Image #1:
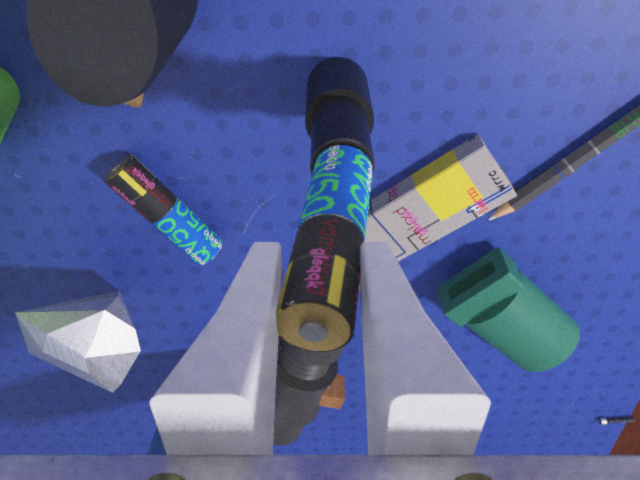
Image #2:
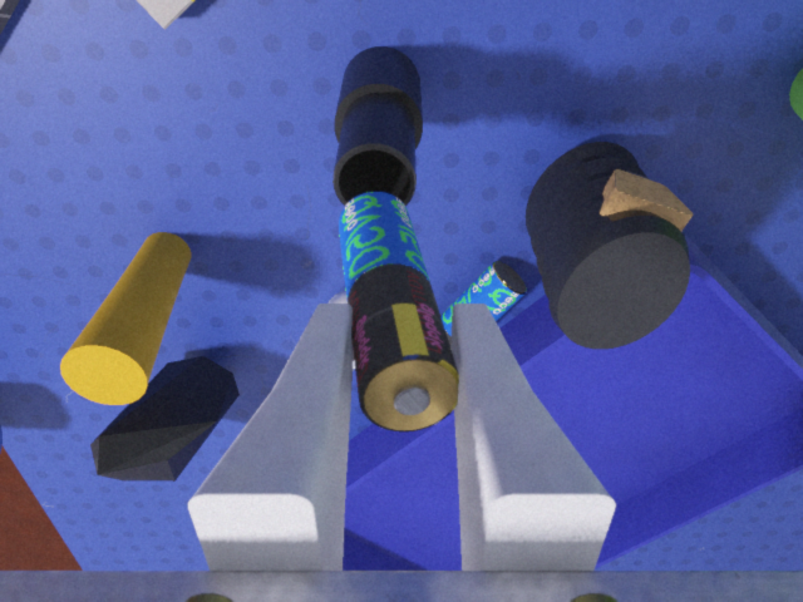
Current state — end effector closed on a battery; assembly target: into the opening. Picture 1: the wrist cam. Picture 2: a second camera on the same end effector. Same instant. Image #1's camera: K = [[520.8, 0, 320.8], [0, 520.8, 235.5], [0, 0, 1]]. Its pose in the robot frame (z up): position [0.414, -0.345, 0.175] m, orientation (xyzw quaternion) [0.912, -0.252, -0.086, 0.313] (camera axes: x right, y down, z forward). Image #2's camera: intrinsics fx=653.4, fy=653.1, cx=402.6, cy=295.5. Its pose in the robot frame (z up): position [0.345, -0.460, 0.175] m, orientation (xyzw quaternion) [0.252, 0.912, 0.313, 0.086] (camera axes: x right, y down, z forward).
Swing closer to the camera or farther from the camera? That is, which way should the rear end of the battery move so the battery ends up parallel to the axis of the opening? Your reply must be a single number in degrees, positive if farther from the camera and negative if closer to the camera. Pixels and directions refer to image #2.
4

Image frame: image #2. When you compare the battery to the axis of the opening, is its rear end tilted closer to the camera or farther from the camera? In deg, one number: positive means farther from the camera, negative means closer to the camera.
-4

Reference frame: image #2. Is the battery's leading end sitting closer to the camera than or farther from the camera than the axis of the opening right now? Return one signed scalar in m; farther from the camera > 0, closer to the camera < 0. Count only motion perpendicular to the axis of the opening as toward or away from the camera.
0.004

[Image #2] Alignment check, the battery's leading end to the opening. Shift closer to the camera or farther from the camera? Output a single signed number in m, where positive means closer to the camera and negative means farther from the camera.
0.004

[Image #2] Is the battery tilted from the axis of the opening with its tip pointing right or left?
Left

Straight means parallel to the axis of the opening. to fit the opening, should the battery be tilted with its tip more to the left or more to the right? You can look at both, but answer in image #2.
right

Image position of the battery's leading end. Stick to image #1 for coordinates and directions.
[343, 169]

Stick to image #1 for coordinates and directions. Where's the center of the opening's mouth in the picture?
[342, 168]

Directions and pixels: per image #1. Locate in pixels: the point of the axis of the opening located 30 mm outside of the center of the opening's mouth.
[346, 238]

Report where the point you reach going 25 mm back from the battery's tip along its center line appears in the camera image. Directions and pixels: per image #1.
[331, 235]

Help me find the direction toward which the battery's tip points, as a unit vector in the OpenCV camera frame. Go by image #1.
[0.14, -0.65, 0.75]

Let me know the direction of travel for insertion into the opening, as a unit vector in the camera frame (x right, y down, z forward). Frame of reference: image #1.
[0.00, -0.61, 0.79]

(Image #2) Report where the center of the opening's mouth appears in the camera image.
[374, 183]

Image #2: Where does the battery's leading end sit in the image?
[374, 223]

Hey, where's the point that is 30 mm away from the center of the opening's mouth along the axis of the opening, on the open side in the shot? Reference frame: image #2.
[368, 268]

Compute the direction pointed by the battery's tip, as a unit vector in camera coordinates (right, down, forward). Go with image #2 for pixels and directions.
[-0.14, -0.56, 0.81]

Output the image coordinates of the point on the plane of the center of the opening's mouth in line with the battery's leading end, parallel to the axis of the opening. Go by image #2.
[375, 202]

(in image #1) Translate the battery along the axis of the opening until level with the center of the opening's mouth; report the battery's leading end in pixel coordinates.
[342, 153]
